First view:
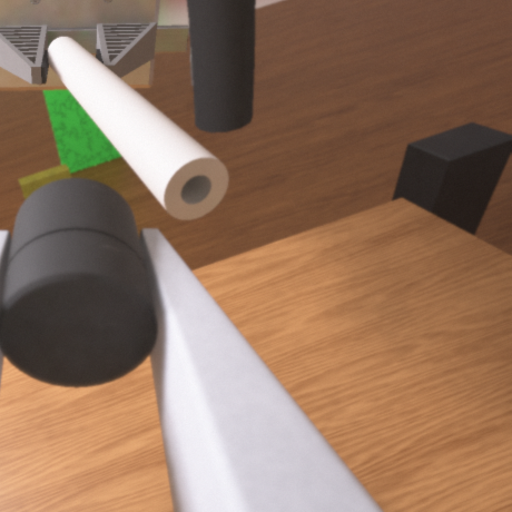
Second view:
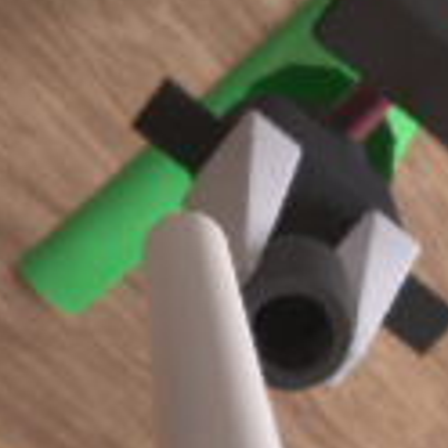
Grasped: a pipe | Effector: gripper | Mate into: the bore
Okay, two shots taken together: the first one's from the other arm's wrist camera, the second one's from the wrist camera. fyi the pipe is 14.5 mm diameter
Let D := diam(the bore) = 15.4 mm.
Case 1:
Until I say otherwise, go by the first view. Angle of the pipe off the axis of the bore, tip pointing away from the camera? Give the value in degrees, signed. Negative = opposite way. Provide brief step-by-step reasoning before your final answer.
Tip at (196, 190)
50 mm back along its center line: (119, 111)
If it were straight, that would be at (158, 111)
The difference has a component of 12.4 px toward the camera
At about 3.3 px/mm, that's 12.4 / 3.3 = 3.8 mm
Its tail end leans asin(3.8 / 50) = 4° that way, so its tip points away from the camera
So: 4
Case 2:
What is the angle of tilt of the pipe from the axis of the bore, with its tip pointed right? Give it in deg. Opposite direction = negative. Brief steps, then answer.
Tip at (196, 190)
50 mm back along its center line: (119, 111)
If it were straight, that would be at (158, 111)
The difference has a component of 39.1 px left
At about 3.45 px/mm, that's 39.1 / 3.45 = 11.3 mm
Its tail end leans asin(11.3 / 50) = 13° that way, so its tip points right
So: 13
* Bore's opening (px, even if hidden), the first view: (75, 232)
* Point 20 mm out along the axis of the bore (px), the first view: (74, 185)
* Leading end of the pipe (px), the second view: (184, 250)
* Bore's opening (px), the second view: (289, 334)
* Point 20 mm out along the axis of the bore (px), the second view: (284, 374)
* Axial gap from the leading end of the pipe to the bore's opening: 10.1 mm
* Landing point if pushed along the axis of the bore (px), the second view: (191, 235)
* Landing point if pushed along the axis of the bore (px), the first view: (208, 214)
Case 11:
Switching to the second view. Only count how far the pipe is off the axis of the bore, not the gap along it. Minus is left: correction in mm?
22.1 mm
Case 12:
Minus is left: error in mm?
-22.1 mm
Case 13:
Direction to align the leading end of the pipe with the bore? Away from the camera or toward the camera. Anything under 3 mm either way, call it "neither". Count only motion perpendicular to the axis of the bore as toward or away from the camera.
Away
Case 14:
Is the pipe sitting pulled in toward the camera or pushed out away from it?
Pulled in toward the camera, 13.2 mm.
